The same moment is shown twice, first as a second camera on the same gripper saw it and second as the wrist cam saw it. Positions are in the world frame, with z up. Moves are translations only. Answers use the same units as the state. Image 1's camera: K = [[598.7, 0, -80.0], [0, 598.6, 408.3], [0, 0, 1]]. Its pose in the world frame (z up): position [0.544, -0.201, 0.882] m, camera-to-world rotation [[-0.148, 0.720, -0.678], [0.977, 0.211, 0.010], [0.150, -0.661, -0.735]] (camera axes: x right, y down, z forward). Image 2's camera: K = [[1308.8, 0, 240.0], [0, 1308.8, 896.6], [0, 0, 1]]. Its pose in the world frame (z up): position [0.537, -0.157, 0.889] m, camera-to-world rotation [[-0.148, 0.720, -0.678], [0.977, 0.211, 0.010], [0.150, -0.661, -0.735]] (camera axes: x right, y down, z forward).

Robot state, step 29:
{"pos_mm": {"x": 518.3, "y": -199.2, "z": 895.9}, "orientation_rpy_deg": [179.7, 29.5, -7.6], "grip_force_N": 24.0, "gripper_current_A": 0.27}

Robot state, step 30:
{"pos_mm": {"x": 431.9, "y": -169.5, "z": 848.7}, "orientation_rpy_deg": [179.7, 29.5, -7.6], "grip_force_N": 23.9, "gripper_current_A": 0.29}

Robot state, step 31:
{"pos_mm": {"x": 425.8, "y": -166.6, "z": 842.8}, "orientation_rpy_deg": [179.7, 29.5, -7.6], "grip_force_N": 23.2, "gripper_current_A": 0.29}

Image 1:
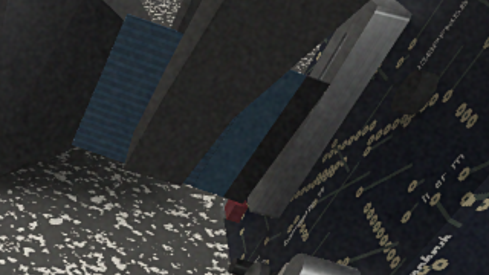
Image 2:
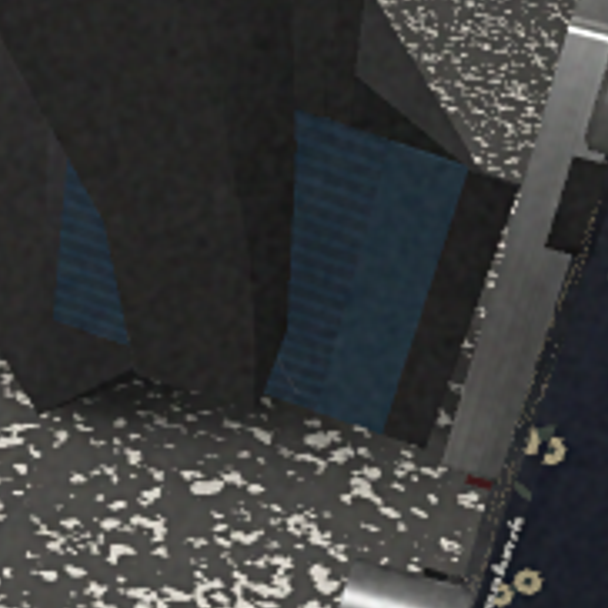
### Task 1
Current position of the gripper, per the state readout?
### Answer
{"x": 425.8, "y": -166.6, "z": 842.8}
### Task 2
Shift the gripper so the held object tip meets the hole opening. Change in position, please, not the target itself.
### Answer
{"x": -5.0, "y": 1.6, "z": 5.0}
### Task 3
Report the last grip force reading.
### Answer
23.2 N
